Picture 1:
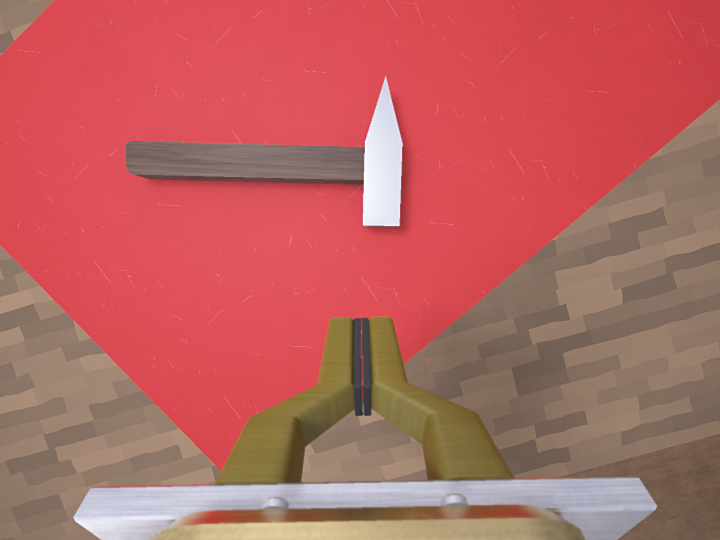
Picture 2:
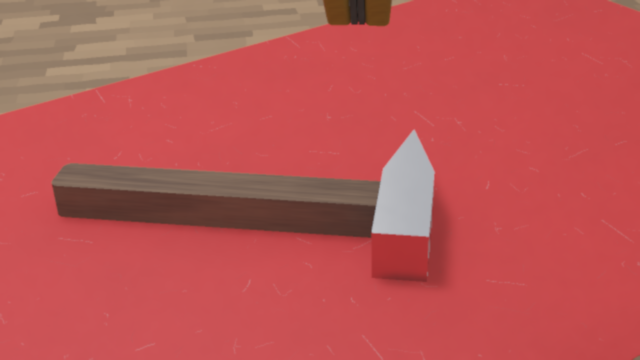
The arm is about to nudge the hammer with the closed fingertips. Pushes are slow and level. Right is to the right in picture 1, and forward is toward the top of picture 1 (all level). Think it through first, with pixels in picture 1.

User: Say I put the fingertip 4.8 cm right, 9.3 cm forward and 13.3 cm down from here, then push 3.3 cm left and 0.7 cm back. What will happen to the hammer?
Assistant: Center of mass: (368, 170)
Path: (425, 156) to (380, 166)
The line of the push goes through the center of mass.
That leaves almost no lever to turn it.
Answer: It slides along with almost no turn.
